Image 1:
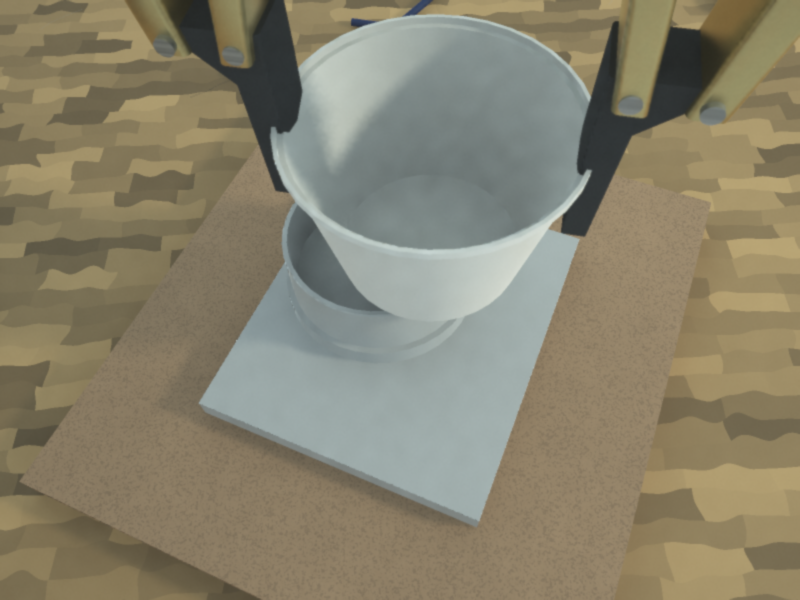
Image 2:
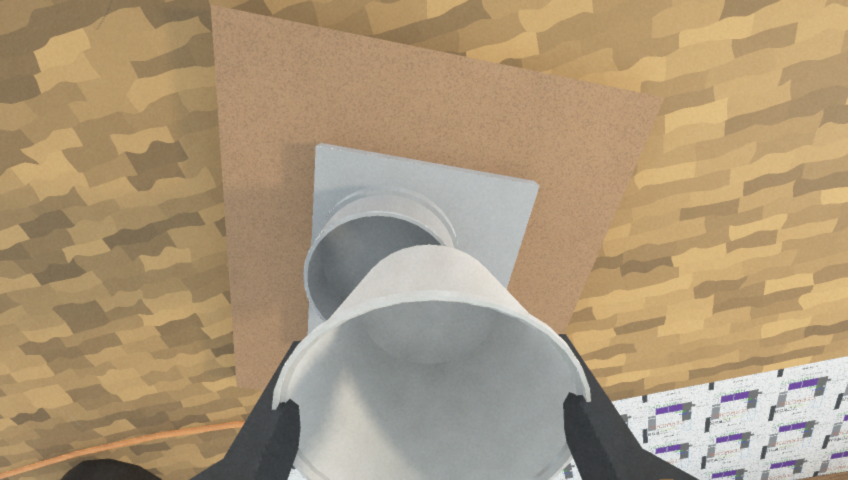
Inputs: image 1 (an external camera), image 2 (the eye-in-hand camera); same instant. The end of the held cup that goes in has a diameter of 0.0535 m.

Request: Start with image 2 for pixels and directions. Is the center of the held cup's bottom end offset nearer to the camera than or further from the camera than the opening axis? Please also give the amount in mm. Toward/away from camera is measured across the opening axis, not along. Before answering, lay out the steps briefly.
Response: Image 2: leading end at (428, 309), opening at (381, 285)
Image 1: leading end at (430, 242), opening at (377, 232)
Let g be the gap along the axis, d the offset away from image 2's camera, and s the offset to the right in image 2
s ≈ 18.8 mm
In image 2 it looks 5.3 mm out along the axis: 0.53 g + 0.84 d - 0.11 s = 5.3
In image 1 it looks -4.5 mm out along the axis: 0.59 g - 0.73 d - 0.33 s = -4.5
Solving: g = 7.7 mm, d = 3.9 mm
Final answer: 3.9 mm further
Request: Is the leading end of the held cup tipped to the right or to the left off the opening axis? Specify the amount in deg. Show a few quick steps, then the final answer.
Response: Leading end at (428, 309)
30 mm back along its center line: (430, 368)
If it were straight, that would be at (430, 368)
The difference has a component of 0.0 px to the left
At about 3.37 px/mm, that's 0.0 / 3.37 = 0.0 mm
Its back end leans asin(0.0 / 30) = 0° that way
Final answer: 0 deg
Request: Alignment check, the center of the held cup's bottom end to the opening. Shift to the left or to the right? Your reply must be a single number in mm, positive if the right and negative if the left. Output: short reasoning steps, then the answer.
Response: Leading end at (428, 309), opening at (381, 285)
Gap along the axis ≈ 7.7 mm
Pushed straight in, it lands at (428, 297)
Its miss has a component of 47.8 px to the right
Scale that way ≈ 2.54 px/mm
Offset = 47.8 / 2.54 = 18.8 mm
Final answer: -18.8
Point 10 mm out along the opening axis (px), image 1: (375, 212)
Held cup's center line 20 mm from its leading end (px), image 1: (431, 200)
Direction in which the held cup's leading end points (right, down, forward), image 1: [0.02, 0.51, 0.86]
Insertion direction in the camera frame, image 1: [0.02, 0.51, 0.86]
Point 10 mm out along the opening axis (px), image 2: (378, 299)
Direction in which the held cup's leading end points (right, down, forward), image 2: [-0.01, -0.41, 0.91]
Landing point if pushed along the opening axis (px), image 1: (430, 257)
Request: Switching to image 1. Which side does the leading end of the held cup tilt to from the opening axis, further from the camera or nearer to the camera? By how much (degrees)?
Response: 0 deg
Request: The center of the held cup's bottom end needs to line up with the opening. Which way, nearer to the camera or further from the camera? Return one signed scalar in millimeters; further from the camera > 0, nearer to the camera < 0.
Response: 10.3
